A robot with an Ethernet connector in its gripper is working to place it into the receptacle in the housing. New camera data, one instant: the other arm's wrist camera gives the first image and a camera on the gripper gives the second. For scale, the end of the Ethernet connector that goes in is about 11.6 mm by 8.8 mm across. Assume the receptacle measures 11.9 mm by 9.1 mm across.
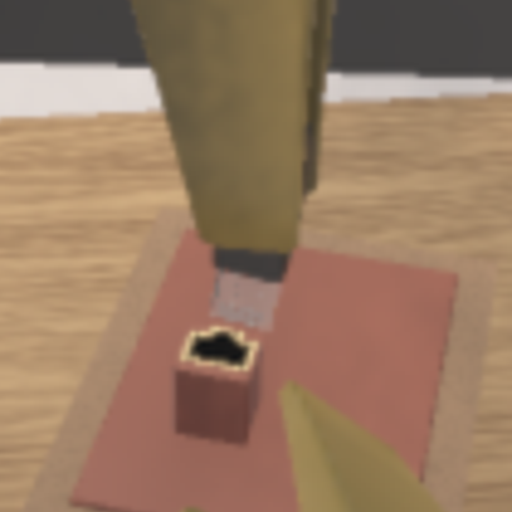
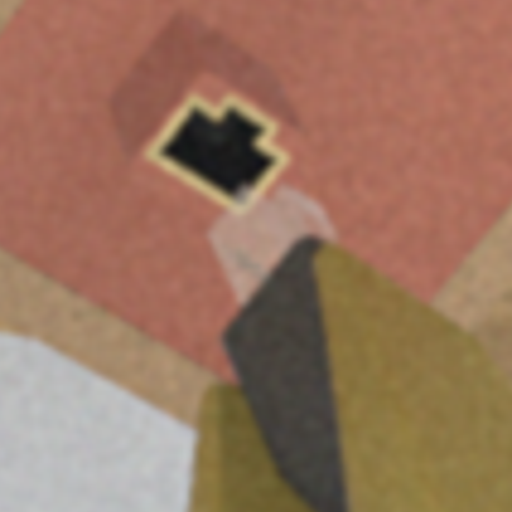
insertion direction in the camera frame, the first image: [-0.01, 0.78, 0.62]
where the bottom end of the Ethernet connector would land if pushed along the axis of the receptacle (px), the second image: (247, 181)
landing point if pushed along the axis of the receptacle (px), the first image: (241, 357)
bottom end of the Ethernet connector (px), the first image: (243, 312)
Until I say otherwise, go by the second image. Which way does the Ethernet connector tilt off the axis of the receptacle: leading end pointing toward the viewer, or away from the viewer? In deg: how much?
toward, 4.9°
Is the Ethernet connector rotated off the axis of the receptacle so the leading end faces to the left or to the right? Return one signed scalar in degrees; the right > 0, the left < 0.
-3.6
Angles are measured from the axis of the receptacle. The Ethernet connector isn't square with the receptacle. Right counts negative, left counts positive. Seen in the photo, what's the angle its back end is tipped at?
-3.6°
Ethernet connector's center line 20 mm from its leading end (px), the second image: (323, 340)
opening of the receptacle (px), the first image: (219, 351)
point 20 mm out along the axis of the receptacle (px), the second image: (250, 244)
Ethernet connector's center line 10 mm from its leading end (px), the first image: (250, 273)
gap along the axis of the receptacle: 11.8 mm
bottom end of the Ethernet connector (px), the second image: (267, 232)
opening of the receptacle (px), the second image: (218, 155)
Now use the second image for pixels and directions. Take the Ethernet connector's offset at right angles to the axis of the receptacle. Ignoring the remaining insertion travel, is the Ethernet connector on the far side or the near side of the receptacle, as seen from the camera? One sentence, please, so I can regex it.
It is on the far side.
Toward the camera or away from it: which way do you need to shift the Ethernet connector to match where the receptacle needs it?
Toward
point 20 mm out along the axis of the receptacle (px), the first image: (221, 273)
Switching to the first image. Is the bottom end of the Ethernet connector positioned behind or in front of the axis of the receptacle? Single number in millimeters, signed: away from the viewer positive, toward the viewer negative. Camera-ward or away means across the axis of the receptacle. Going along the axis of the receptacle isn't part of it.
-1.6
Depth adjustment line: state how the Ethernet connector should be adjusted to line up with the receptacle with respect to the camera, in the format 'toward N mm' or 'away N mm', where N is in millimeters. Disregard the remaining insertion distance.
away 1.6 mm
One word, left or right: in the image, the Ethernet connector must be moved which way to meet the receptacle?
left
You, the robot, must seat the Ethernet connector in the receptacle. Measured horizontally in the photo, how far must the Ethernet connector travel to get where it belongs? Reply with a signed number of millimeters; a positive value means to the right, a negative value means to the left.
-4.5 mm
